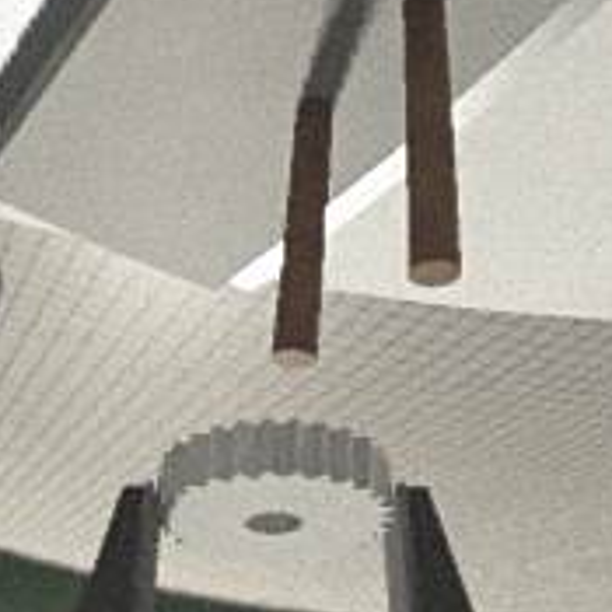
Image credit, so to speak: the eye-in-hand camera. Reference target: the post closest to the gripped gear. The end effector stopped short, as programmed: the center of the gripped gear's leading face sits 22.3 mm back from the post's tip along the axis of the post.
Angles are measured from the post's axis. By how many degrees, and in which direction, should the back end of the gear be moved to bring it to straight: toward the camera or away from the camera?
10.2°, away from the camera
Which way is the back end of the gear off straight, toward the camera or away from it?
Toward the camera, by 10.2°.
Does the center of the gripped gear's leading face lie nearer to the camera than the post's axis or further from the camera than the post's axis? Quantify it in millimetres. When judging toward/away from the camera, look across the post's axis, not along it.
Nearer, 10 mm
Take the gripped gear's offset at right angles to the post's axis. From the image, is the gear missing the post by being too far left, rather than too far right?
Yes
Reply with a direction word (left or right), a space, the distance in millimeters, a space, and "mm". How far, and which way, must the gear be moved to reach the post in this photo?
right 1 mm
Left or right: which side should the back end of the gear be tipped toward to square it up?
Left
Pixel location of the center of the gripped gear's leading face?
(274, 473)
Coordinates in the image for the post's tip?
(293, 360)
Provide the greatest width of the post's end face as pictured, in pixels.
46 px
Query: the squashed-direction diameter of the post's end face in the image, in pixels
19 px
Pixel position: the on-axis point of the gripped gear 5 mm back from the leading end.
(274, 505)
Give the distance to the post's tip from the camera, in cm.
14.7 cm
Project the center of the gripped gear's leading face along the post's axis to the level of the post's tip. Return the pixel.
(288, 329)
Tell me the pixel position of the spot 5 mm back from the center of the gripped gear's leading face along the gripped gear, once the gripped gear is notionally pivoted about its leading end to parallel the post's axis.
(270, 507)
